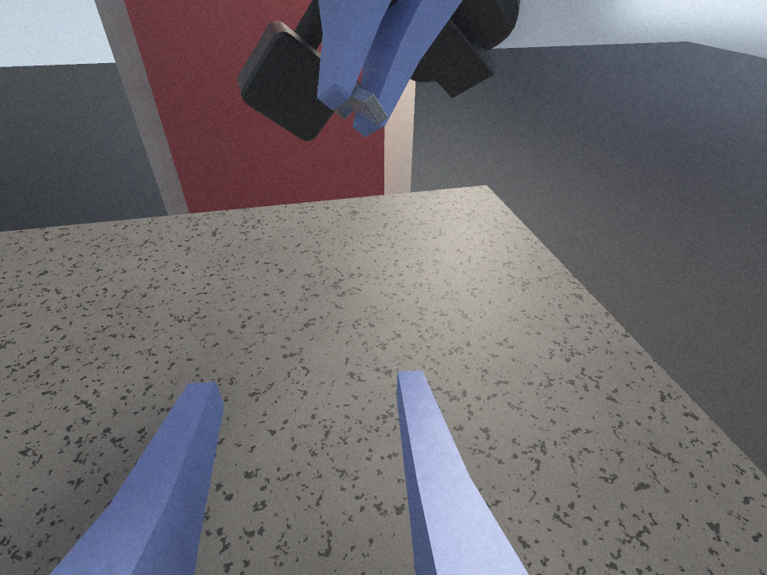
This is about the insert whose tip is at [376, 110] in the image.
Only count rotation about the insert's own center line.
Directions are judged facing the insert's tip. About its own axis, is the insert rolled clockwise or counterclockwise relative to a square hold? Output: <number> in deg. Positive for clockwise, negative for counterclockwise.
14.9
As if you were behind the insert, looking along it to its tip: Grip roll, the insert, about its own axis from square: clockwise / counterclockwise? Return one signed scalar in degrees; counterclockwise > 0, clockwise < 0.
14.9
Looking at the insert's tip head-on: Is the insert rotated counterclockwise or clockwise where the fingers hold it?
Clockwise
